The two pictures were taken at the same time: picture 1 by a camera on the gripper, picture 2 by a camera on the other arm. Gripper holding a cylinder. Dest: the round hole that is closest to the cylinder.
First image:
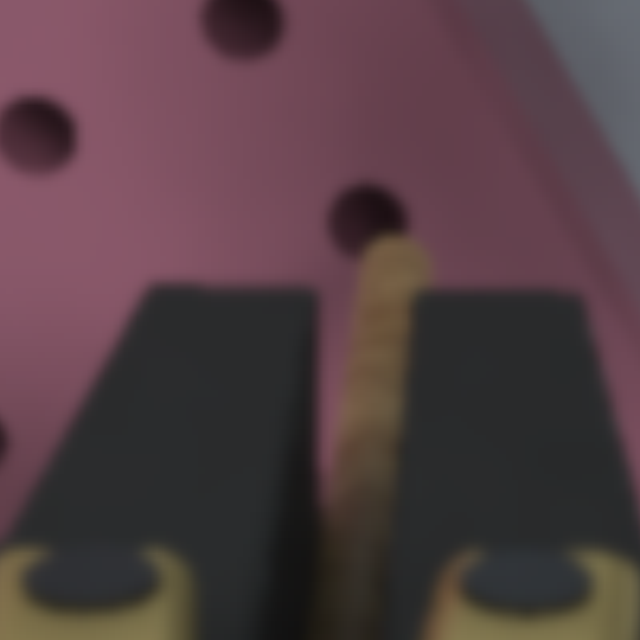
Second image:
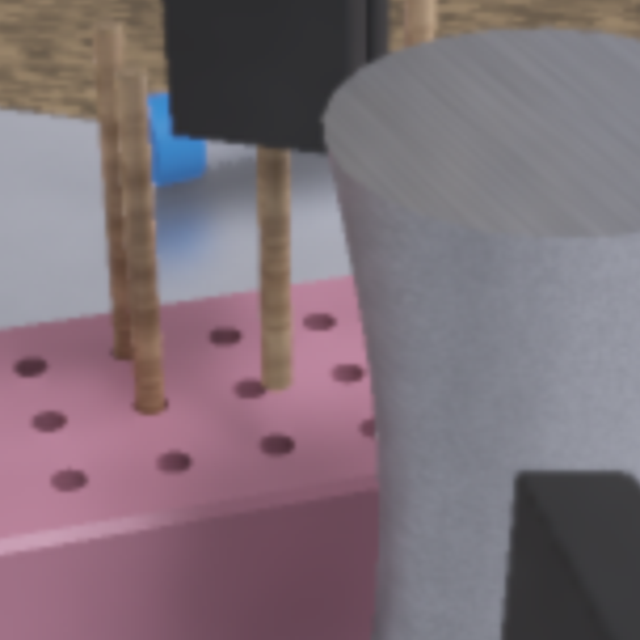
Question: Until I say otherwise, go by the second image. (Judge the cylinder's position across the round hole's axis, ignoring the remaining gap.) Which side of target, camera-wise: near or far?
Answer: Near.
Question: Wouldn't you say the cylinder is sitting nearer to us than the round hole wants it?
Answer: Yes
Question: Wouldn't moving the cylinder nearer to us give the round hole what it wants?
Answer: No
